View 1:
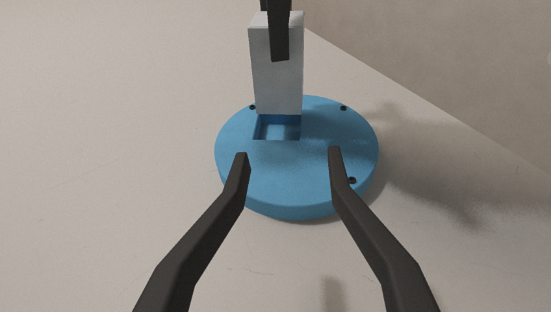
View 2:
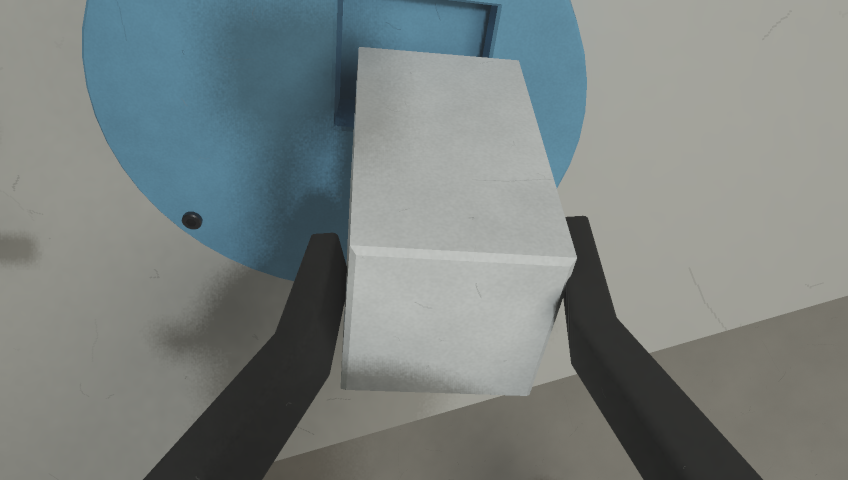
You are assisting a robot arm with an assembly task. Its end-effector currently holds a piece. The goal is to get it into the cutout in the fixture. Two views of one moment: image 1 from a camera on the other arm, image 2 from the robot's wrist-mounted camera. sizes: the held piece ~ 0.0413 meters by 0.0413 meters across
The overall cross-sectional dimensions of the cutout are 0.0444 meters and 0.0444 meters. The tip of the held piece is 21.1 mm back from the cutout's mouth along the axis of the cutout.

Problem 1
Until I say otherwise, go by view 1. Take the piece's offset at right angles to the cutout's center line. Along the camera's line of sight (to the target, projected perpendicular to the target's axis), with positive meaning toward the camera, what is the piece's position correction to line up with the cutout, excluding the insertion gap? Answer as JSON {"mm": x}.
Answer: {"mm": 6}

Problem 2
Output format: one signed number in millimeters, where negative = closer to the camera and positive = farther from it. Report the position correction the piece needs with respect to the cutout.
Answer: -6

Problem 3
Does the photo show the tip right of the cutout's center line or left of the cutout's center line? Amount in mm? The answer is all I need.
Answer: Right, 4 mm

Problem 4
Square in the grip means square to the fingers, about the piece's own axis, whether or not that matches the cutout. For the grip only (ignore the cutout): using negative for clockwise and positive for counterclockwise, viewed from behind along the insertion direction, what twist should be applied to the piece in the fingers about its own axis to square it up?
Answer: 15°

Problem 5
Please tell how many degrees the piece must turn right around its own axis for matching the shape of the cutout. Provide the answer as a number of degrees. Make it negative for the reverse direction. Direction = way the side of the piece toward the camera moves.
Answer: 1

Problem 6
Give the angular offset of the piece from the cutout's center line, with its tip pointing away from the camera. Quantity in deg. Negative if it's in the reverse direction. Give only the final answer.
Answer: -4

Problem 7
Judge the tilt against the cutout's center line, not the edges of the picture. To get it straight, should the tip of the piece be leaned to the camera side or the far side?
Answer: Lean it 4° to the far side.

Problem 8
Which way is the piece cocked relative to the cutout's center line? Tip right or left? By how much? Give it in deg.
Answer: Left, 1°

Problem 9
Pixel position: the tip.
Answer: (280, 103)

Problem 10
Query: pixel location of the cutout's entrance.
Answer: (278, 124)

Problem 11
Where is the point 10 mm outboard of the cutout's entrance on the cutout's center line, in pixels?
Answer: (277, 116)

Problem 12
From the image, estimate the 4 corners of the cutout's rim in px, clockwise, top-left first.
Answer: (259, 111), (301, 111), (299, 139), (253, 138)

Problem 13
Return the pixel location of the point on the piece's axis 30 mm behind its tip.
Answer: (279, 74)

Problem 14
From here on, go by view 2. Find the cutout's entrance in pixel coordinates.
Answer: (410, 71)

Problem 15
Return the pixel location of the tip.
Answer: (429, 120)

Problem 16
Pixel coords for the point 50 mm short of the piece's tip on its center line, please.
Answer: (441, 240)

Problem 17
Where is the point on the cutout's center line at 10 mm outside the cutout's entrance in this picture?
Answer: (409, 87)

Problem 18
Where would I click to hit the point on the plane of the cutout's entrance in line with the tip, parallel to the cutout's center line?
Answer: (431, 82)

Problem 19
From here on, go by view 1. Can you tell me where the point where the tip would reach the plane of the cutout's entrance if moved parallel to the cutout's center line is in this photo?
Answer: (281, 120)
